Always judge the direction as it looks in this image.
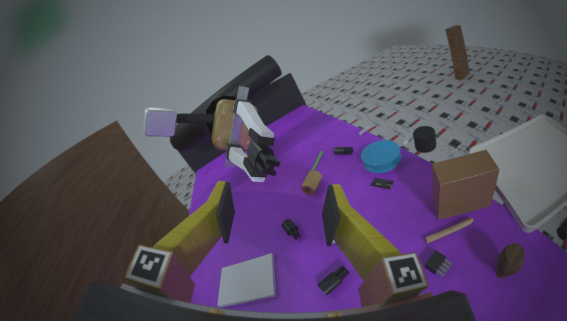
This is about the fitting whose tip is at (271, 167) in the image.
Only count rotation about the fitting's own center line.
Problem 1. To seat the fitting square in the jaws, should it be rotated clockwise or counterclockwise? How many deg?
counterclockwise, 10.2°
